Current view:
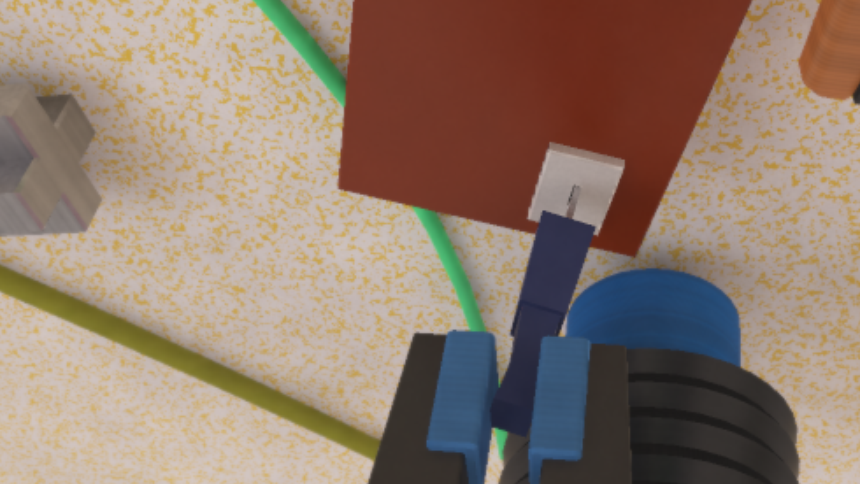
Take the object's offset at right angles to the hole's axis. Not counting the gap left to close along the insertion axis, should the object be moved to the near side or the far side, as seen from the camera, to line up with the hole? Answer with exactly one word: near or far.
far
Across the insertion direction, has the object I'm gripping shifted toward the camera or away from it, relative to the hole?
It has shifted toward the camera.
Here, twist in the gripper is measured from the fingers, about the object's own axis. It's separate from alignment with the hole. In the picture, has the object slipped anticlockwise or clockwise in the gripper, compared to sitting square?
clockwise
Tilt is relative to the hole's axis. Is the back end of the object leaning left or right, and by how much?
Left, 7°
